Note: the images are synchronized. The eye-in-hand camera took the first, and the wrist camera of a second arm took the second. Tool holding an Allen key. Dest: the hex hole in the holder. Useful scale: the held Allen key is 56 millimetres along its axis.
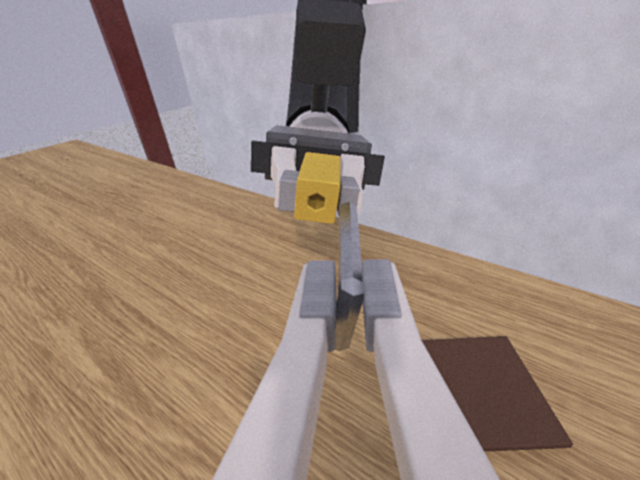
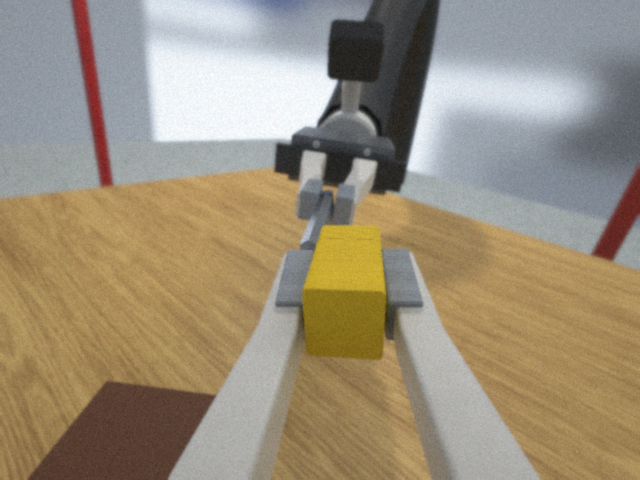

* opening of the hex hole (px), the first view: [316, 202]
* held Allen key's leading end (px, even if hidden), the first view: [348, 209]
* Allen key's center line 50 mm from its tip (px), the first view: [350, 291]
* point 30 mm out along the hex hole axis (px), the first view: [309, 242]
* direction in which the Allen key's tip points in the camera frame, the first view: [0.06, -0.53, 0.84]
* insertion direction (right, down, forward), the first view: [0.06, -0.53, 0.84]
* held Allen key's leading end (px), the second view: [309, 250]
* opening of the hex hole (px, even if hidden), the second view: [350, 252]
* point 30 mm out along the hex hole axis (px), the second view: [353, 217]
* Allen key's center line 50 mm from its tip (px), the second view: [326, 201]
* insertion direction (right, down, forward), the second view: [-0.13, 0.42, -0.90]
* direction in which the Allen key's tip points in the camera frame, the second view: [-0.13, 0.42, -0.90]
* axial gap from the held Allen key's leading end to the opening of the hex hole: 1.7 mm
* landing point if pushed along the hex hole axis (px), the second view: [308, 252]
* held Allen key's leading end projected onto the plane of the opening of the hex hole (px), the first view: [348, 207]
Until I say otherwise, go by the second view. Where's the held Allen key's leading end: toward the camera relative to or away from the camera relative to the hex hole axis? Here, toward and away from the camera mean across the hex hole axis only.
away
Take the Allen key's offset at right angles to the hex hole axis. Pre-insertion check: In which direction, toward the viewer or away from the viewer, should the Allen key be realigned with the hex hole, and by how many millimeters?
Toward the viewer, 3.2 mm
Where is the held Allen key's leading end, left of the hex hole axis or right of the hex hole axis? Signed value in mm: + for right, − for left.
-12.7
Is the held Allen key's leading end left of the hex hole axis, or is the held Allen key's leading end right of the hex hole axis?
left
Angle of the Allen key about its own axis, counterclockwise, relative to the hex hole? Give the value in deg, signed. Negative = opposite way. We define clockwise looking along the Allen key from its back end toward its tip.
-2
